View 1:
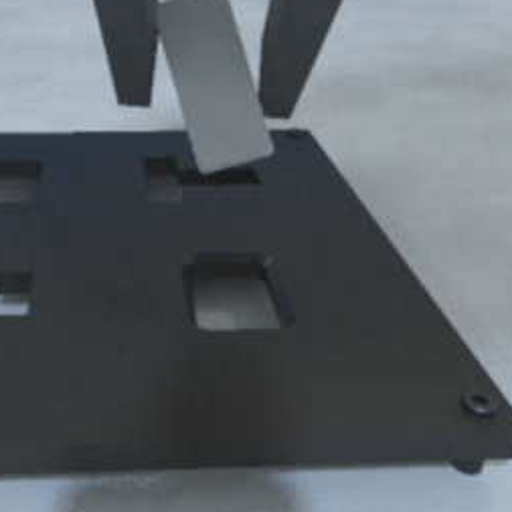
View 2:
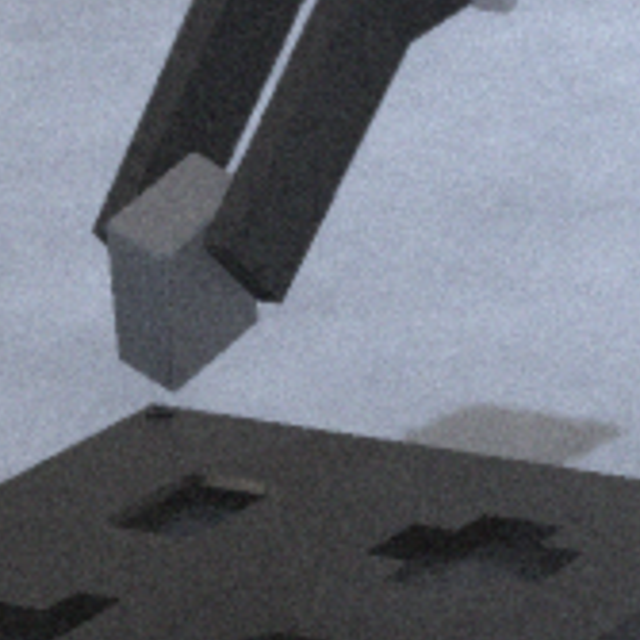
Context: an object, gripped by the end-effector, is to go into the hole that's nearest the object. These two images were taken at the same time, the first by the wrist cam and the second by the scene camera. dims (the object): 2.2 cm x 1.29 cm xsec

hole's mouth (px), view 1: [234, 287]
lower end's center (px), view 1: [239, 161]
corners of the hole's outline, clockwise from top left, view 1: [185, 256], [263, 255], [290, 323], [199, 325]
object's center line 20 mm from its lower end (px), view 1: [208, 56]
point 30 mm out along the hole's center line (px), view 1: [242, 146]
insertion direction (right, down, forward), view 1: [0.00, 0.92, 0.39]
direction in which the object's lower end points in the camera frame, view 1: [0.28, 0.96, 0.01]
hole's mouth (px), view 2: [191, 504]
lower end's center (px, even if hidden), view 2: [188, 342]
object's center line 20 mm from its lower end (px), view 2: [182, 251]
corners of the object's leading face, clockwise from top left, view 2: [122, 361], [203, 292], [254, 323], [174, 392]
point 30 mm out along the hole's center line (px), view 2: [177, 331]
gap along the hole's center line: 27.7 mm
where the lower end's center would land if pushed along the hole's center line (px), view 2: [201, 501]
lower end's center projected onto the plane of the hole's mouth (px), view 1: [232, 293]
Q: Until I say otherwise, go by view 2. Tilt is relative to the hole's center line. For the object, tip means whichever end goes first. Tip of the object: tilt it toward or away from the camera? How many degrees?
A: Toward, 27°
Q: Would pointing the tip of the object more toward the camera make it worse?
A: No
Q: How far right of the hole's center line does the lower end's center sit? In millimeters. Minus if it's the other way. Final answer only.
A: 1.8
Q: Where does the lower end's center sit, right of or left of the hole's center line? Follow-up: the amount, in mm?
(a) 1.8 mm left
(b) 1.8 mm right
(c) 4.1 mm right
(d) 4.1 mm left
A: b
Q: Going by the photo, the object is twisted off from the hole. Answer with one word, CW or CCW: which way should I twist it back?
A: CCW
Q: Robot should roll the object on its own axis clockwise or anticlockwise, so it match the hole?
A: anticlockwise
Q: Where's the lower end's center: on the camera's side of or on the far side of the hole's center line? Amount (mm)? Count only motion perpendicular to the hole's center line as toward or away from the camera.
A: 1.3 mm to the far side
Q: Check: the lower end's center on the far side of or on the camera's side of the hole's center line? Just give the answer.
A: far side
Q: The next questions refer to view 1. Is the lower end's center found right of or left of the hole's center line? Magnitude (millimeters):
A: 0.3 mm left
